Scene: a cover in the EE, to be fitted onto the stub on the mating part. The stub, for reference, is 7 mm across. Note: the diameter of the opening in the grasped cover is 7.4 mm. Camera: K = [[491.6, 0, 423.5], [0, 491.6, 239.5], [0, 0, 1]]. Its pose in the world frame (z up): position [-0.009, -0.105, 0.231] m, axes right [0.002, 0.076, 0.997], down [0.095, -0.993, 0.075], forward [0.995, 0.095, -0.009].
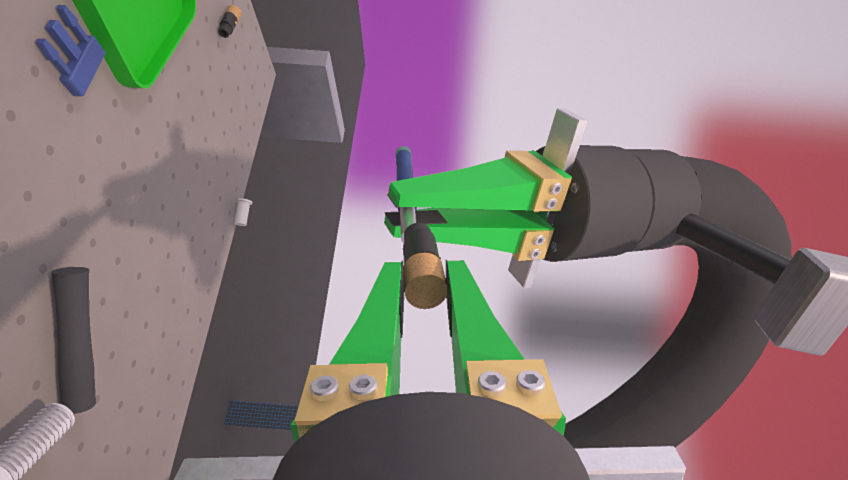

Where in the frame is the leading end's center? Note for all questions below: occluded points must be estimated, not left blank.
[417, 234]
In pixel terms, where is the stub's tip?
[409, 237]
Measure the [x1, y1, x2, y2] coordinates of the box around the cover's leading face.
[403, 222, 431, 246]
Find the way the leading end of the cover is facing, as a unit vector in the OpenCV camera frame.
[-0.09, -0.50, 0.86]
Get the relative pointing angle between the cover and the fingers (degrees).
5.6
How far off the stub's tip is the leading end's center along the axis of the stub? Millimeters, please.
2.6 mm
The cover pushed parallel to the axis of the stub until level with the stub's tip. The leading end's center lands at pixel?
[417, 231]
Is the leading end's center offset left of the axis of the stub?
No
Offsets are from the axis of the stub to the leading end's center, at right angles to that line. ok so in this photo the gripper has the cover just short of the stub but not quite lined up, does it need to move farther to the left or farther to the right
farther to the left
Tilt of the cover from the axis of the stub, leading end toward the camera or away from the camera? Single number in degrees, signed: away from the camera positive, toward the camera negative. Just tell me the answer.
-1.8
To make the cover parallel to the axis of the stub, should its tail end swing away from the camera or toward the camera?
Toward
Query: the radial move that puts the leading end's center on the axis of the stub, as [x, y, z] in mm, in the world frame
[1.4, -2.7, -3.2]
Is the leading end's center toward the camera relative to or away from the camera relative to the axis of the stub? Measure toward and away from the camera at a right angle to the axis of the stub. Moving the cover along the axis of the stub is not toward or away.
Toward
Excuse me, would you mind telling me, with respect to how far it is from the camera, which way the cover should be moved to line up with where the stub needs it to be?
Farther from the camera
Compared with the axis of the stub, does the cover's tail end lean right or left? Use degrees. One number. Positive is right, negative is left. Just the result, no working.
1.4
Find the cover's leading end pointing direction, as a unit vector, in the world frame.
[0.81, 0.57, -0.13]
